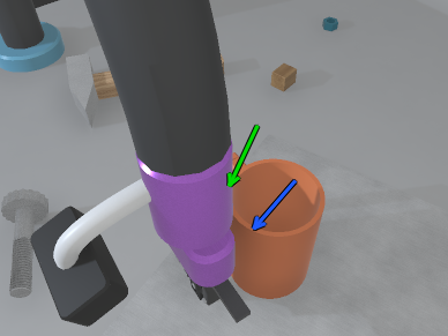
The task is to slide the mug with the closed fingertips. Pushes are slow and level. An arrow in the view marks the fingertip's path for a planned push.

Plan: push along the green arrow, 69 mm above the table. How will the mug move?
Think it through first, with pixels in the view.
The push goes from [256, 126] to [229, 184].
In the view, it goes mostly down.
The center of mass is at [266, 230]. Projected to the push's height, it's at [268, 210].
The push's line passes left of the center of mass.
Pushing down, left of the center of mass, turns it counterclockwise.
Answer: It slides, and turns counterclockwise by about 30° (seen from above).
